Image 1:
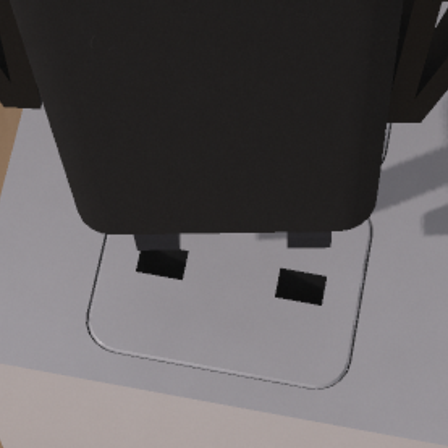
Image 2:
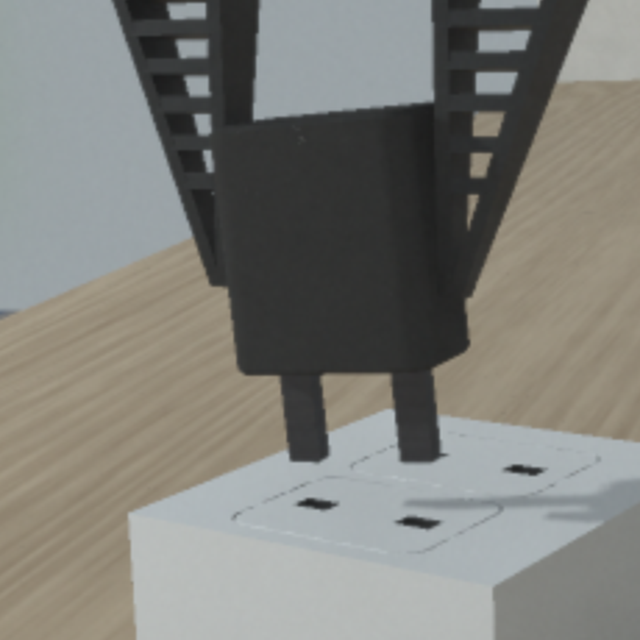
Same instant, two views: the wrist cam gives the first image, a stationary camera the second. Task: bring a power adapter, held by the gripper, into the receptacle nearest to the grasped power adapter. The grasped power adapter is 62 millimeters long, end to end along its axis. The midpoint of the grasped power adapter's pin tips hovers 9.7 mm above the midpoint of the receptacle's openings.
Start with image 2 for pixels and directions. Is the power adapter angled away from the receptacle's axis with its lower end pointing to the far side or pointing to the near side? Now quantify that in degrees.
3 degrees to the near side
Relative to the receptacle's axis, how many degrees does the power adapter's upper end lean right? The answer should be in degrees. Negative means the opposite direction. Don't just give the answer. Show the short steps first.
Lower end at (364, 460)
50 mm back along its center line: (333, 183)
If it were straight, that would be at (353, 183)
The difference has a component of 20.4 px left
At about 5.76 px/mm, that's 20.4 / 5.76 = 3.5 mm
Its upper end leans asin(3.5 / 50) = 4° that way, so its lower end points right
Answer: -4
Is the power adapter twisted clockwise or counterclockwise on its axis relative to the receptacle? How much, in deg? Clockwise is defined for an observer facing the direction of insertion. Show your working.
Across its lower end, its midline runs from (294, 460) to (437, 461)
Matched to the receptacle, that would run from (301, 457) to (431, 464)
So it's rolled about 9° counterclockwise
Answer: 9 degrees counterclockwise
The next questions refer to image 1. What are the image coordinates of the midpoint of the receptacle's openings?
(231, 274)
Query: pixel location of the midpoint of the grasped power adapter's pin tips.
(233, 238)
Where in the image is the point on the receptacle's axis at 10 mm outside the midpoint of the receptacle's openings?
(233, 237)
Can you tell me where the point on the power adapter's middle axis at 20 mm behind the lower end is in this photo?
(226, 148)
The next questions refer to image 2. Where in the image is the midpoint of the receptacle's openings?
(366, 513)
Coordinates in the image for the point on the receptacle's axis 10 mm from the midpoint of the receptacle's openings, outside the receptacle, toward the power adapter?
(364, 459)
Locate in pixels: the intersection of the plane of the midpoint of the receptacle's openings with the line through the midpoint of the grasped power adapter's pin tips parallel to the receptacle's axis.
(366, 513)
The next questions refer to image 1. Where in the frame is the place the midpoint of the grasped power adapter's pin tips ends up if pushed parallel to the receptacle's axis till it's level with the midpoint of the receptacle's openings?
(231, 273)
